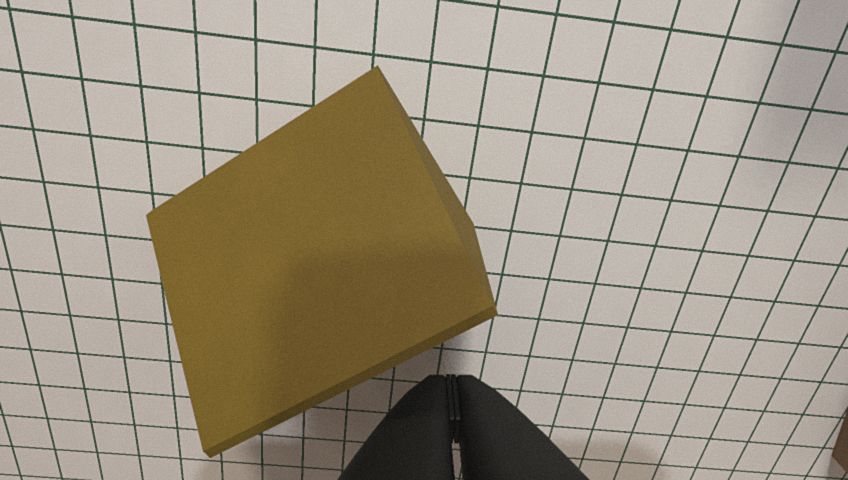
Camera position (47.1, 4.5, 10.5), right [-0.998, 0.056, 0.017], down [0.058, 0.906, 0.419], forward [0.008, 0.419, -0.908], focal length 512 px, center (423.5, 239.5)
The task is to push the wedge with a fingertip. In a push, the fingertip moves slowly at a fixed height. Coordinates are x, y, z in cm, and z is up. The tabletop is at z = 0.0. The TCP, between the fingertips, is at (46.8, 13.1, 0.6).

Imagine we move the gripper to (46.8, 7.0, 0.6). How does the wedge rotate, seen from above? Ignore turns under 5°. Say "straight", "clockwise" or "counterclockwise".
counterclockwise

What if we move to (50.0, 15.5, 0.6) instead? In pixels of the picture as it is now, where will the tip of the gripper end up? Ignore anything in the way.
(331, 462)

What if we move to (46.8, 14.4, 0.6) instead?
(450, 427)
